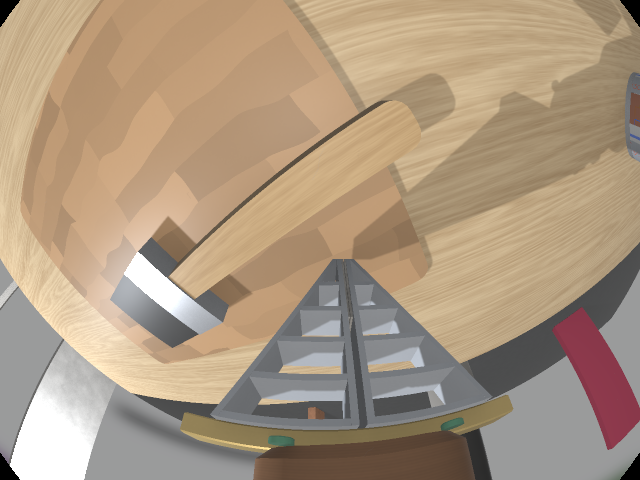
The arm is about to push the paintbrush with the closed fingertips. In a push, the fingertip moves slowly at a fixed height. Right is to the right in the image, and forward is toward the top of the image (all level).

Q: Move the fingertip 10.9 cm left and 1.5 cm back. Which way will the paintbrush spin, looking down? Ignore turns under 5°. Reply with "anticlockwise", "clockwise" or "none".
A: none

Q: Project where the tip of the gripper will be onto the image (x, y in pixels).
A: [149, 284]
